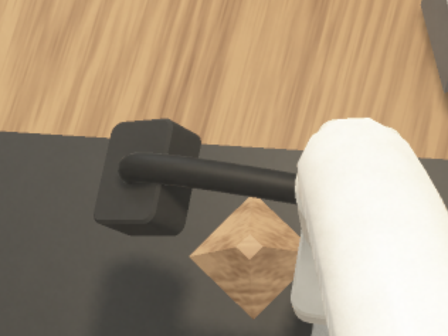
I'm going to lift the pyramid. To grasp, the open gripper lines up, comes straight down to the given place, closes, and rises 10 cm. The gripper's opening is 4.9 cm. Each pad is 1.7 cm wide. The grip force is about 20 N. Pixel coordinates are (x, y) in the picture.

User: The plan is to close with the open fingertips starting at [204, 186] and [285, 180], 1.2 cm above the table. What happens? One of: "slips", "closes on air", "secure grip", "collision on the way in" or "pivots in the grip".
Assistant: closes on air
